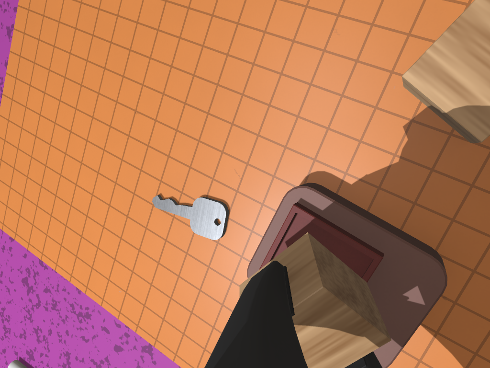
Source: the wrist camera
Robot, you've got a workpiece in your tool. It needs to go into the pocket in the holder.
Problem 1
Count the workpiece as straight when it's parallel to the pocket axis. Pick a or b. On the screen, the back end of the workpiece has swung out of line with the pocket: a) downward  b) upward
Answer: a
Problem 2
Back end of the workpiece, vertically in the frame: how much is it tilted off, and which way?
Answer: 23°, down
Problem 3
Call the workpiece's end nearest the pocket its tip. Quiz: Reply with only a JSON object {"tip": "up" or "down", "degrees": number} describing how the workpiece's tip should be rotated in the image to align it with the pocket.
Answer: {"tip": "down", "degrees": 23}
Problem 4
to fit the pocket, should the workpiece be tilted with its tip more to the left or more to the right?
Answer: right
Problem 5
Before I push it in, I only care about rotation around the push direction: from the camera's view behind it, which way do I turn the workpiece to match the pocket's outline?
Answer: Counterclockwise
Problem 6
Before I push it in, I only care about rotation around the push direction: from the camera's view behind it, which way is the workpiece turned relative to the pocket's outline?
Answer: Clockwise
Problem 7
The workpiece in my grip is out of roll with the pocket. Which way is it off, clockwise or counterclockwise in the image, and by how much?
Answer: Clockwise, by 22°.
